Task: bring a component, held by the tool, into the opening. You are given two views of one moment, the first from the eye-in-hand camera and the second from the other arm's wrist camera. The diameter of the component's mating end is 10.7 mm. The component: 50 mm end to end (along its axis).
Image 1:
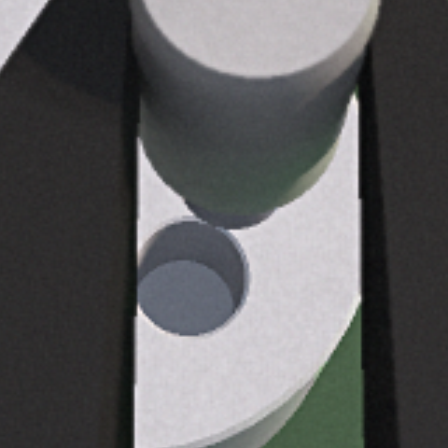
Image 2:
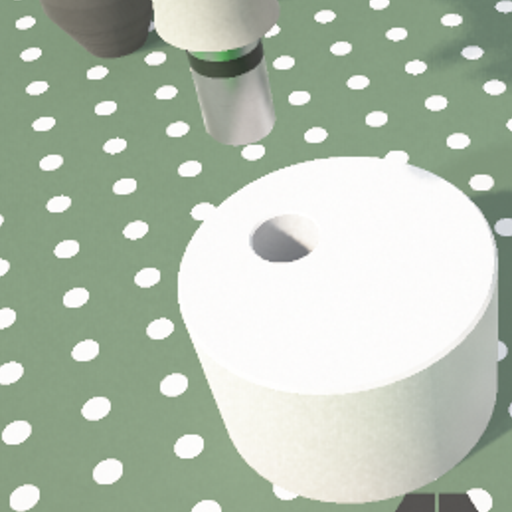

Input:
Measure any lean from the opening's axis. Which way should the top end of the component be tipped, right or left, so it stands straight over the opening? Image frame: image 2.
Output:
It should be tipped left.
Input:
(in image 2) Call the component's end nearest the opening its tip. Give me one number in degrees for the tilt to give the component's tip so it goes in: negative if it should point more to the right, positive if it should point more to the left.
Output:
-2°
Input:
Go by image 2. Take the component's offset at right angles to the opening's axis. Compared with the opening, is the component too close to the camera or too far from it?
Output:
Too close
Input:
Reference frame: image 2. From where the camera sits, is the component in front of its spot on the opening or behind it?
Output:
in front
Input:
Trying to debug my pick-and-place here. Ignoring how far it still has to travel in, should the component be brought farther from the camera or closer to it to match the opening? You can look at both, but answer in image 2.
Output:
Farther
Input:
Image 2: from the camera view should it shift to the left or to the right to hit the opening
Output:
to the right
